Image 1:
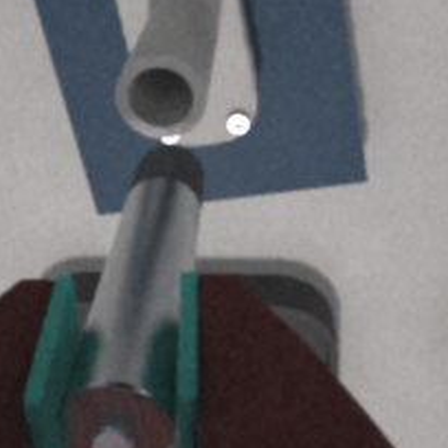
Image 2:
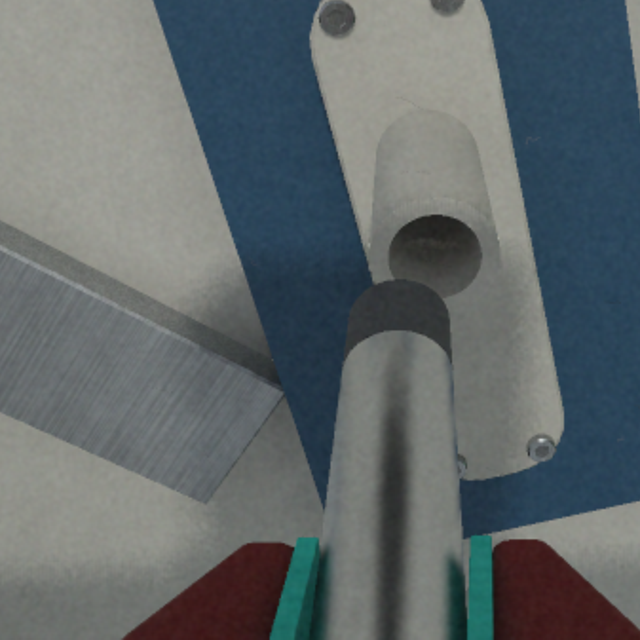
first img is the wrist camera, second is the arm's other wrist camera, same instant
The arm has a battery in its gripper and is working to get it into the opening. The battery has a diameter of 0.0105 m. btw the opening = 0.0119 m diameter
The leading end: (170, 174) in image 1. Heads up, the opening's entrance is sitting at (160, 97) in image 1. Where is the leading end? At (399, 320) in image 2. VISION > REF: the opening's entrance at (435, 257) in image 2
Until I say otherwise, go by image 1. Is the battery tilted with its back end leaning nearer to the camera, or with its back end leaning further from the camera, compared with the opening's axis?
Nearer
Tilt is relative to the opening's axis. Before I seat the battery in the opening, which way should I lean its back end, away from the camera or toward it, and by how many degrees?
Away from the camera, by 3 degrees.
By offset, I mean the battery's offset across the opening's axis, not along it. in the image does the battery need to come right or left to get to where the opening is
left
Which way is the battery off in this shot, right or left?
It's off to the right.
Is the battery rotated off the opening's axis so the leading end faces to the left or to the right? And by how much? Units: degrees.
0 degrees
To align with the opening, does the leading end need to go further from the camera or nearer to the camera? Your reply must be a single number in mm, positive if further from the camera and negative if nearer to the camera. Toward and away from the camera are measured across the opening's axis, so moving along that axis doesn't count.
-1.7
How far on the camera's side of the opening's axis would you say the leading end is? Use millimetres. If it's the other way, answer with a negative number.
-1.7
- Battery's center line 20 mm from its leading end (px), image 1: (152, 258)
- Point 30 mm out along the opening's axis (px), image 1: (129, 193)
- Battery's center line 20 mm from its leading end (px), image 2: (395, 450)
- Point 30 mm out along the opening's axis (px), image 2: (446, 397)
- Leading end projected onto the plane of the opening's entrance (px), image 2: (399, 237)
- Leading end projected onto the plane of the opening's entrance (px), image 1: (185, 113)
